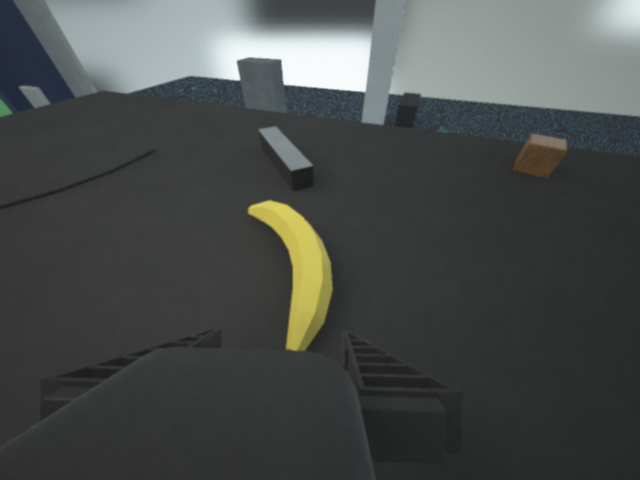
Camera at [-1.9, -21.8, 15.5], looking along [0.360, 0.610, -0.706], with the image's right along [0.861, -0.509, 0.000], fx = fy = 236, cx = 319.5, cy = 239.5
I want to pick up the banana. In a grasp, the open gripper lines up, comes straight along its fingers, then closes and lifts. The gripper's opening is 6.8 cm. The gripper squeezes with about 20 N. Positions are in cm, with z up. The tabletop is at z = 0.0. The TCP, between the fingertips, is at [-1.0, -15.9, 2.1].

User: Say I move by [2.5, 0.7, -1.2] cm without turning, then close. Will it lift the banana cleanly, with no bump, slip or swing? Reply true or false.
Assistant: true
